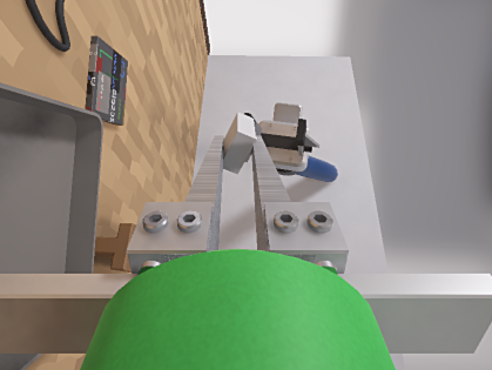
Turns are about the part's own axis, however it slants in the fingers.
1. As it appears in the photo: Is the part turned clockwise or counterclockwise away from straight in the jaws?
clockwise
